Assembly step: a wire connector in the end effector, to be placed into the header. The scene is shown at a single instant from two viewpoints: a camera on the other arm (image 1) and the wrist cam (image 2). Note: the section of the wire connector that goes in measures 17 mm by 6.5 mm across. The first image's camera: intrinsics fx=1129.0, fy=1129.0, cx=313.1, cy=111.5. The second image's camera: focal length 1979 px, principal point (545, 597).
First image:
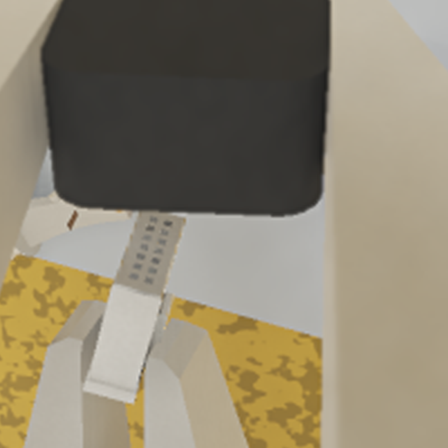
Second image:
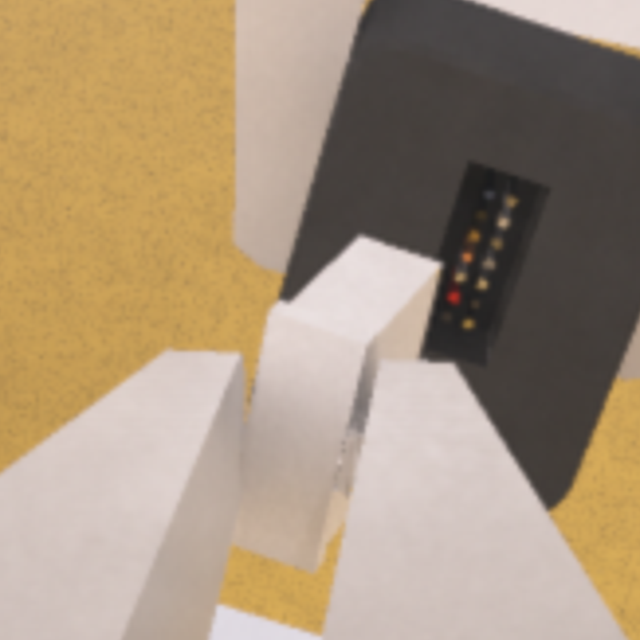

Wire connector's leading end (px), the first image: (151, 249)
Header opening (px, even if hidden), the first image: (201, 133)
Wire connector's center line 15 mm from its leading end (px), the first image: (129, 328)
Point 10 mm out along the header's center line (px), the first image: (203, 198)
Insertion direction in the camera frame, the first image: [0.04, -0.84, -0.53]
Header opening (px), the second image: (477, 267)
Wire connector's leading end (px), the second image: (378, 348)
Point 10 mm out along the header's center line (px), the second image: (473, 314)
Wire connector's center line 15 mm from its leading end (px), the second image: (312, 423)
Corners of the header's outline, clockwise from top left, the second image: (468, 160), (551, 187), (486, 368), (407, 343)
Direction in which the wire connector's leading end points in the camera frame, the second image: [0.24, -0.46, 0.85]
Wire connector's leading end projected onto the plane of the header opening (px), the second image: (395, 252)
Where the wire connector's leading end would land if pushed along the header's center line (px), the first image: (145, 126)
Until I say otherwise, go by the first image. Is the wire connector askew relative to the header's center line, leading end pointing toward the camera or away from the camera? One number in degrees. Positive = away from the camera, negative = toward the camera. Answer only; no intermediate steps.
-2.8
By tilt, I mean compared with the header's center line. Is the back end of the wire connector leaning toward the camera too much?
No
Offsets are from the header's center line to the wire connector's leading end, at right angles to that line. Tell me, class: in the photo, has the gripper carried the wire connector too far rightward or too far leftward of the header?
It has carried it too far leftward.
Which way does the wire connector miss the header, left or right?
left
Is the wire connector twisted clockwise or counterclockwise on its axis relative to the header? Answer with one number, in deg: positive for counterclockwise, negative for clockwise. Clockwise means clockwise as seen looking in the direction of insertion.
4.3
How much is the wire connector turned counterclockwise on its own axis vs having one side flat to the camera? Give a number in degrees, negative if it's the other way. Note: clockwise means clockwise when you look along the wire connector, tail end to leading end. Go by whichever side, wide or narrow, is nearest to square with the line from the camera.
1.9
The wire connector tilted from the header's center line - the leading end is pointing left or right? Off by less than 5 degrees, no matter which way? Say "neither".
Right
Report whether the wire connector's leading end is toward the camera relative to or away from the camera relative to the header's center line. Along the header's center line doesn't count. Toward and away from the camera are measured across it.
Away
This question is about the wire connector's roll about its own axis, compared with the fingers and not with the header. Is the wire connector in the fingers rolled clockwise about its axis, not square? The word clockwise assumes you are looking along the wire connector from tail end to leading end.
Yes
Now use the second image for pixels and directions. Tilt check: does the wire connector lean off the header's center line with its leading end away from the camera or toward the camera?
Away
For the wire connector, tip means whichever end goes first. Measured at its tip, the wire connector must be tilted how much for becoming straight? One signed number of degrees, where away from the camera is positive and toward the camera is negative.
-1.7°
